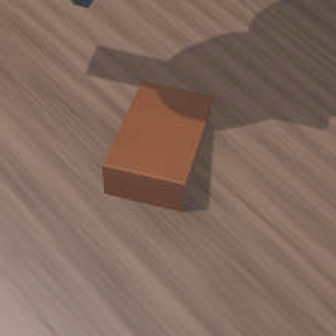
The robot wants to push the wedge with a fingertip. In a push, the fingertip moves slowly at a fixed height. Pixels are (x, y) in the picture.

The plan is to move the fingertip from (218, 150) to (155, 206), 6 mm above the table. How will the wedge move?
It slides, and turns clockwise by about 30° (seen from above).
